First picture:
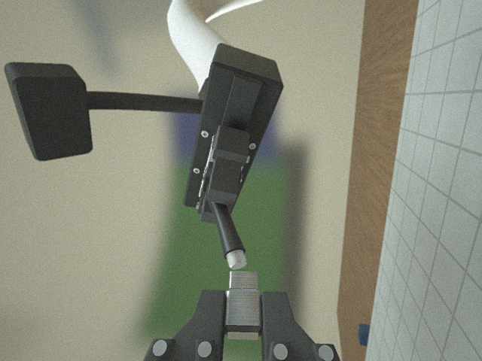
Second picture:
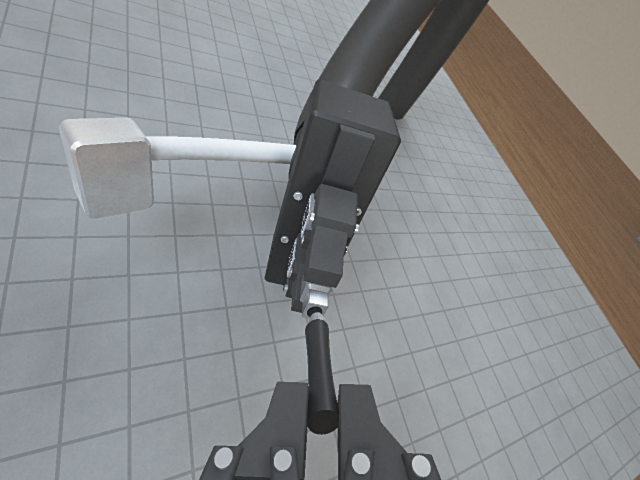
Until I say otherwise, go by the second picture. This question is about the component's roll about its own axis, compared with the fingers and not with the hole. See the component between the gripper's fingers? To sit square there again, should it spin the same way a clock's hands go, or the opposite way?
It should spin the opposite way to a clock's hands, by 15°.
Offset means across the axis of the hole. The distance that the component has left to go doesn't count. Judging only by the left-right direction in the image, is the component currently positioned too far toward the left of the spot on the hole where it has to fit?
No
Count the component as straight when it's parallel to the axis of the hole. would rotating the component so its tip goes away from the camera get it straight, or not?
no
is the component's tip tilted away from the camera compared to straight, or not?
yes
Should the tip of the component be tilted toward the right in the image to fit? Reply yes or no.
yes
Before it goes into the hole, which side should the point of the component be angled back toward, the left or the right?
It should be angled back toward the right.
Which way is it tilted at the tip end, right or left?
left
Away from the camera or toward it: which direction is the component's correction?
Away from the camera.
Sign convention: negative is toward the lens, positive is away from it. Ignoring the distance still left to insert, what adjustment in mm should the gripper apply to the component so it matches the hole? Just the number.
2
